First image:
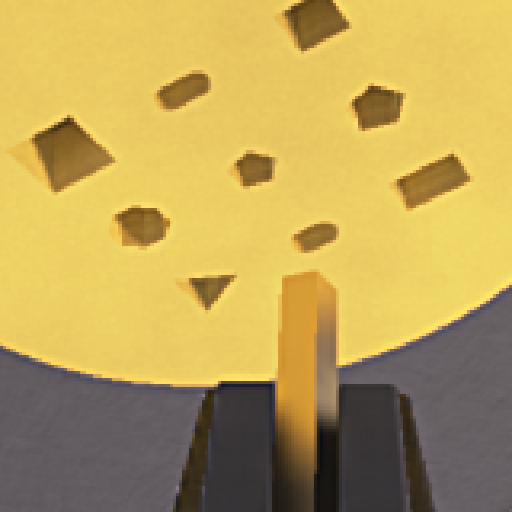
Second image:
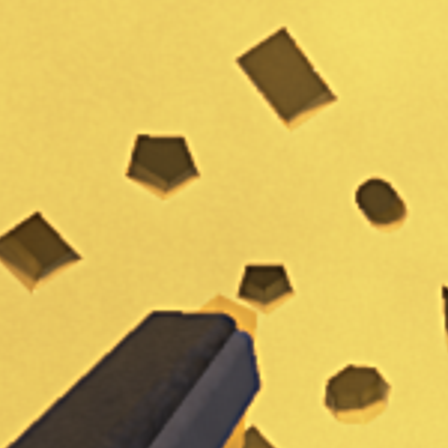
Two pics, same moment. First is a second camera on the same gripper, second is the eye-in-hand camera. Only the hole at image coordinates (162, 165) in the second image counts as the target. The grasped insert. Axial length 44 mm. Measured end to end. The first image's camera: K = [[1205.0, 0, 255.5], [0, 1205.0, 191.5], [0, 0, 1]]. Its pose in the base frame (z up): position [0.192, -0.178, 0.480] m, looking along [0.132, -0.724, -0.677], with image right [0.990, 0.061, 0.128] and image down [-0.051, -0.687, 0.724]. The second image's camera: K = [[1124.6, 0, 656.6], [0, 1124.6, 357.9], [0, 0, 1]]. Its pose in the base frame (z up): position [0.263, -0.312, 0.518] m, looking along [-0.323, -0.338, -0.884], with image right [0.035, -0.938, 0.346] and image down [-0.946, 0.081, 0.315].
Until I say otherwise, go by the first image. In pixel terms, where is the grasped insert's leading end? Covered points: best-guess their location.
(306, 287)
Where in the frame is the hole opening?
(376, 108)
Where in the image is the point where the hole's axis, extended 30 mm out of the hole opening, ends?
(419, 256)
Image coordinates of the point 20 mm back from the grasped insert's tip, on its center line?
(304, 399)
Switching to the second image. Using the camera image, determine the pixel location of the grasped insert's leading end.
(224, 323)
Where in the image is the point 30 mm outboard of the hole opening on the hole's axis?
(151, 207)
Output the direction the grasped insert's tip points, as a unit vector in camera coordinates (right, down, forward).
[-0.25, -0.49, 0.84]
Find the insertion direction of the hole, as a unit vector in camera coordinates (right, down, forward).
[-0.35, -0.31, 0.88]
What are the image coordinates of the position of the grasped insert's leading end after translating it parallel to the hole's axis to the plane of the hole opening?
(223, 266)
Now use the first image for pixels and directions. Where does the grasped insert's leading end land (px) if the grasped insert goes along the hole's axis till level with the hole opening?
(277, 143)
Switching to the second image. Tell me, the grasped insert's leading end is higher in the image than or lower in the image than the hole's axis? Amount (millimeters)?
15.0 mm lower
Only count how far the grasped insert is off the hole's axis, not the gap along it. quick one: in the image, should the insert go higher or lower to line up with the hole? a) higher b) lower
a
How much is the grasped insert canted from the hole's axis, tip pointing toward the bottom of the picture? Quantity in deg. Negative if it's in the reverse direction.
-10.1
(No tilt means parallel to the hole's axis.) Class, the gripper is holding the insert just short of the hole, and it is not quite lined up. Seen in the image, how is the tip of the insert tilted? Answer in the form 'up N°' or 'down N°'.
up 10.1°
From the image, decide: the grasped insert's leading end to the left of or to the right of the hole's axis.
right
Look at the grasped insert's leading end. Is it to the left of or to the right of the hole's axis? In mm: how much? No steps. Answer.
6.1 mm right
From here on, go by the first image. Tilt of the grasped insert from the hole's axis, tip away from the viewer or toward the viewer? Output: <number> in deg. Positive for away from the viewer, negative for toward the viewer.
8.0
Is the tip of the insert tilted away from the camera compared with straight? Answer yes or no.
yes
